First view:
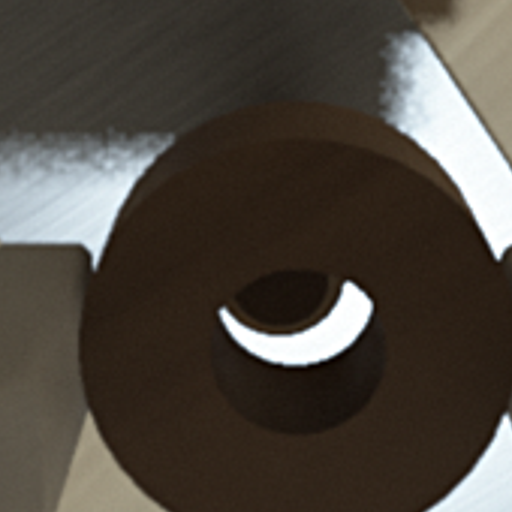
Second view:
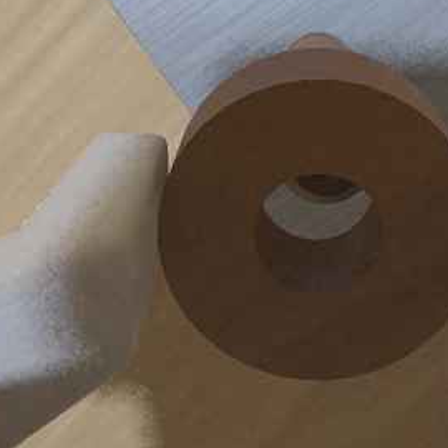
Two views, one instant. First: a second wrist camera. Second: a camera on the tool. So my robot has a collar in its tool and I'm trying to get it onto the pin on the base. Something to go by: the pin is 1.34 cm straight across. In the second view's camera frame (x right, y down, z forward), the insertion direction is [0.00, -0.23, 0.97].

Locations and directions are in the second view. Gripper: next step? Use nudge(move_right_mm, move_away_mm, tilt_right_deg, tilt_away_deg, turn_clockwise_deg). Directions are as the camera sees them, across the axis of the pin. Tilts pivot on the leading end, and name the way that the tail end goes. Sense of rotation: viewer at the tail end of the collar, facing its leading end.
nudge(1.5, -1.1, 0, 0, 0)

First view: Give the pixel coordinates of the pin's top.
(279, 280)

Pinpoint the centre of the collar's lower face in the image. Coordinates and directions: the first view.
(295, 290)

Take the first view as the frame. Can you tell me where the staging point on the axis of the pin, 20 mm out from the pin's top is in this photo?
(281, 357)

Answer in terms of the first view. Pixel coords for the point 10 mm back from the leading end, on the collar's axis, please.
(297, 328)

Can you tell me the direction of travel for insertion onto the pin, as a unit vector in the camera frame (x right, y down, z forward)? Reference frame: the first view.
[0.00, -0.23, 0.97]

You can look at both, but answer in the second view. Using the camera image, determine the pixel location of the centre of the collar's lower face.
(316, 186)

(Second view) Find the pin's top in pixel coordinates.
(326, 162)

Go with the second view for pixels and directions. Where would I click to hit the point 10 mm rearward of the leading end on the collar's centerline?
(317, 215)

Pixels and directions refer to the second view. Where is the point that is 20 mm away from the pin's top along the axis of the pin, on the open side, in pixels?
(330, 219)

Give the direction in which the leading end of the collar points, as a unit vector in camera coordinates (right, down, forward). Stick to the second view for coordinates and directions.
[0.00, -0.24, 0.97]

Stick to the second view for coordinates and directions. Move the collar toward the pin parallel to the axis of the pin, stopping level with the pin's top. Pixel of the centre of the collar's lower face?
(315, 170)

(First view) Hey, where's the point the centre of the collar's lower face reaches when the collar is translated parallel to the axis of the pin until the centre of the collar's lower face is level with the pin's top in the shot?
(294, 269)
